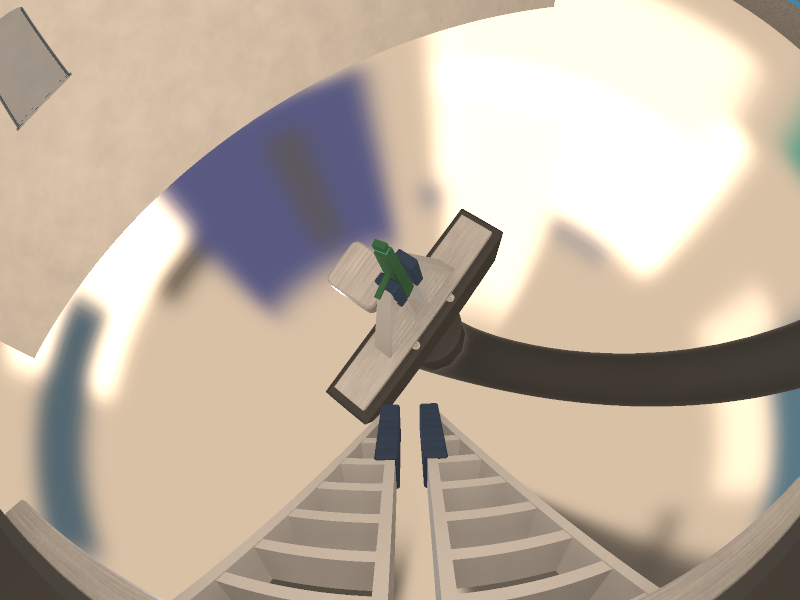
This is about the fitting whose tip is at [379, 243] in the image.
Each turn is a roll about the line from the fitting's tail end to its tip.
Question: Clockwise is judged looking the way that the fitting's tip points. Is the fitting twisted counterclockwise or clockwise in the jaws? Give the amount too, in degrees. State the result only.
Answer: 12 degrees clockwise
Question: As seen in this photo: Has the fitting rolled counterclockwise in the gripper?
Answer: yes
